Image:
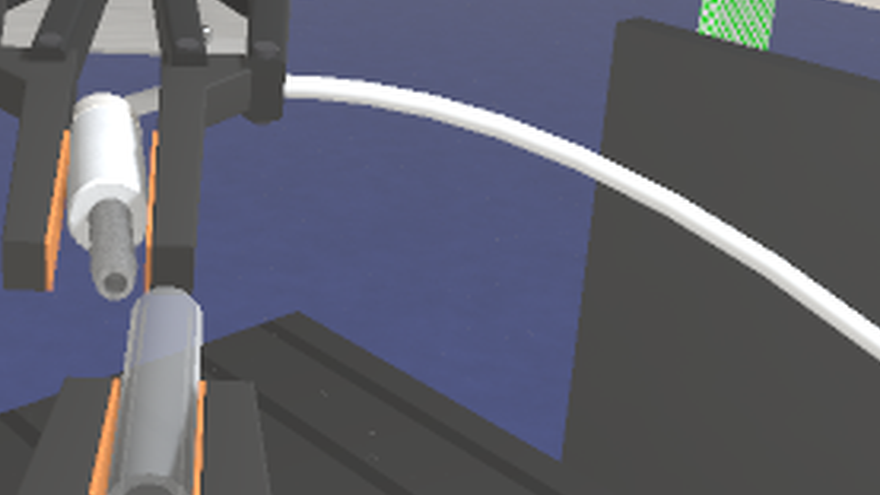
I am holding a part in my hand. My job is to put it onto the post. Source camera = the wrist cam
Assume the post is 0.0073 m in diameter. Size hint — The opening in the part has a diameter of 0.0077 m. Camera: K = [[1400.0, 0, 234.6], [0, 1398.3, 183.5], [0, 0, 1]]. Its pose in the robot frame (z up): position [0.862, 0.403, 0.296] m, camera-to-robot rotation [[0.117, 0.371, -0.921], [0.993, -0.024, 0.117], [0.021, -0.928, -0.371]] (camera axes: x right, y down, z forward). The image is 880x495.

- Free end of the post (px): [115, 283]
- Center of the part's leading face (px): [166, 317]
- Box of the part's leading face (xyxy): [131, 286, 201, 347]
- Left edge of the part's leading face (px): [131, 319]
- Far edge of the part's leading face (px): [170, 347]
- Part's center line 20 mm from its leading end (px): [160, 386]
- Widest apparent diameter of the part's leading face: 70 px
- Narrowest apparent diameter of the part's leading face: 61 px
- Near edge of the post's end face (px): [113, 266]
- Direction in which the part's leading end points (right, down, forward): [0.00, -0.40, 0.92]
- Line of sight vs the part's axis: 28.9 degrees
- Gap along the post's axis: 0.10 cm
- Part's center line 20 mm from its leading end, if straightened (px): [177, 385]
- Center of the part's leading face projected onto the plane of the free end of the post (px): [166, 314]
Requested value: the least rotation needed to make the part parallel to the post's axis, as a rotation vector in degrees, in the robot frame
[0, 0, 7]
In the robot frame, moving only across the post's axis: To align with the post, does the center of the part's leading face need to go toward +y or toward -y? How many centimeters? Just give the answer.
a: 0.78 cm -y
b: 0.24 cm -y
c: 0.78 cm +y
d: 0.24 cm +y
a
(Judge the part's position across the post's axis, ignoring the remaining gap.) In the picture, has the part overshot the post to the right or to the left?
It has overshot to the right.
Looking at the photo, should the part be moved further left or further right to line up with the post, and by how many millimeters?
Further left, 7.2 mm
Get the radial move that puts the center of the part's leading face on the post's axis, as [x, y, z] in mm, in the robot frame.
[0.1, -7.8, 5.6]
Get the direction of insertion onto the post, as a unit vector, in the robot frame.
[-1.00, 0.00, 0.02]
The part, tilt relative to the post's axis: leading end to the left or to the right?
Right
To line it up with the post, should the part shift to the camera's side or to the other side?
the camera's side
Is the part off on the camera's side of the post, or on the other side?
the other side
